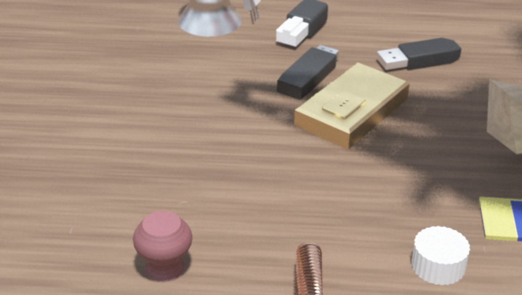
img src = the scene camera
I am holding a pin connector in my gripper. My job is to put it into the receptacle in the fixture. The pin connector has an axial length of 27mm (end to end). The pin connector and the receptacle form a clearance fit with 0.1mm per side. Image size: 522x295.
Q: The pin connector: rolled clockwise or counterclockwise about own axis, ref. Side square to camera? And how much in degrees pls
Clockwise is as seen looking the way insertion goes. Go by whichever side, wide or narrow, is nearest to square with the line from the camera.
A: Unclear from this view: probably between 36 degrees clockwise and 4 degrees clockwise. I'd look again from closer, or from another side.
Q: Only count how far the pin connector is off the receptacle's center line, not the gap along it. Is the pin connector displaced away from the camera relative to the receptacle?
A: Yes
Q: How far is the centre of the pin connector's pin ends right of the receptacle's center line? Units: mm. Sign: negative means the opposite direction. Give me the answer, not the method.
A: -41.5
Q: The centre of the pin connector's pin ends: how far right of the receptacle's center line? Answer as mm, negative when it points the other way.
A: -41.5
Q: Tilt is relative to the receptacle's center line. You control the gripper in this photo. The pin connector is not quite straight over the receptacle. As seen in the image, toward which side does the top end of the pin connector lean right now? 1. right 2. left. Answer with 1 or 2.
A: 2
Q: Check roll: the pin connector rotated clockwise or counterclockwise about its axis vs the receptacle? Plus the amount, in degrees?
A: Unclear from this view: probably between 7 degrees clockwise and 25 degrees counterclockwise. A closer look or another angle would help.
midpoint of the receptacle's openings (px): [344, 103]
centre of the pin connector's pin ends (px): [255, 21]
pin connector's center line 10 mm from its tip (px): [251, 0]
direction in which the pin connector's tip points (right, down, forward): [0.16, 0.80, 0.58]
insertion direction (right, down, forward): [-0.01, 0.80, 0.60]
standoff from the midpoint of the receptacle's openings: 40.0 mm
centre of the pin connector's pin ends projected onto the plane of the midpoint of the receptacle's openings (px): [254, 96]
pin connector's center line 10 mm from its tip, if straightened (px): [255, 0]
